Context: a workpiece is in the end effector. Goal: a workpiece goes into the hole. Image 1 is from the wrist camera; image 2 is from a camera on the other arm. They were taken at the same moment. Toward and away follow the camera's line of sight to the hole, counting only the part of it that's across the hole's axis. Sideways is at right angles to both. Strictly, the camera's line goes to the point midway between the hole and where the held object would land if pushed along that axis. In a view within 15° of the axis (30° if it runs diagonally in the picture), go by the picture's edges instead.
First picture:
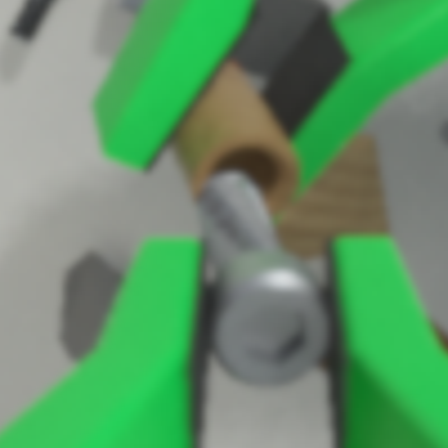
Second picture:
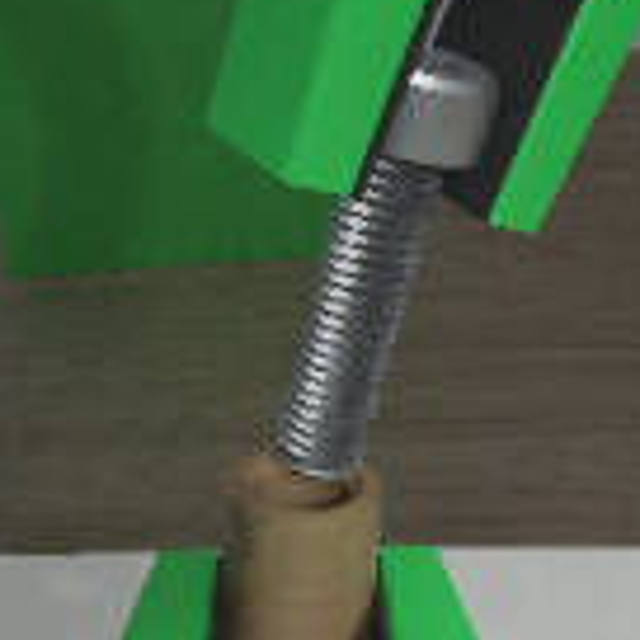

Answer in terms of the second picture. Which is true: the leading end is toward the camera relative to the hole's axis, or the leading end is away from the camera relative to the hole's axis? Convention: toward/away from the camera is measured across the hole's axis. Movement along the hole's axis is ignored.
Away
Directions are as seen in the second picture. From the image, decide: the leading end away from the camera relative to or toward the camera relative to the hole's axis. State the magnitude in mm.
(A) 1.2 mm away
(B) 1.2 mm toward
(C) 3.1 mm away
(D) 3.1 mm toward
C
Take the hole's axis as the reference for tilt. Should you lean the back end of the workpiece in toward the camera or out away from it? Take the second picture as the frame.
away
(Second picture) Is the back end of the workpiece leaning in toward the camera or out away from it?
toward
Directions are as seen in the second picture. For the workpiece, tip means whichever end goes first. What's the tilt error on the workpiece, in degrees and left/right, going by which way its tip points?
12° left
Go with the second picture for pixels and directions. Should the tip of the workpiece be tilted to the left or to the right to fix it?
The tip should be tilted to the right.
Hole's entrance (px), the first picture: x=247, y=183
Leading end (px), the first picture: x=227, y=203
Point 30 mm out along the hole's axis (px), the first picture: x=322, y=321
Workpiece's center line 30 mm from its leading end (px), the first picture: x=262, y=303
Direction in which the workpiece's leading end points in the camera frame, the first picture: [-0.15, -0.48, 0.86]
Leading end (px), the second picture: x=315, y=457
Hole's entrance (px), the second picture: x=301, y=481
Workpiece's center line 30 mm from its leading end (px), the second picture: x=401, y=144
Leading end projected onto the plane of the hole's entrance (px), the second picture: x=315, y=466
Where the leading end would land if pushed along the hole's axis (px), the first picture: x=225, y=199
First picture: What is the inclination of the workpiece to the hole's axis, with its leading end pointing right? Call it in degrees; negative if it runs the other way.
3
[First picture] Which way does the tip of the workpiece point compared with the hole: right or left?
Right
